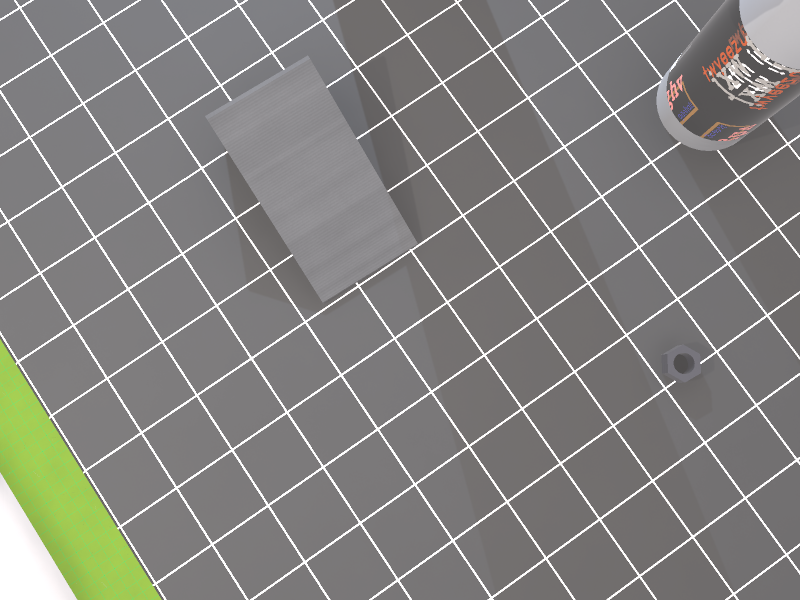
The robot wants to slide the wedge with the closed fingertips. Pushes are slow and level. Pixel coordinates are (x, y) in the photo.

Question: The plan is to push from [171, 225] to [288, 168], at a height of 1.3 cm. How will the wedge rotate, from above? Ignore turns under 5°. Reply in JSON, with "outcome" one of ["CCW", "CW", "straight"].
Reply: {"outcome": "straight"}
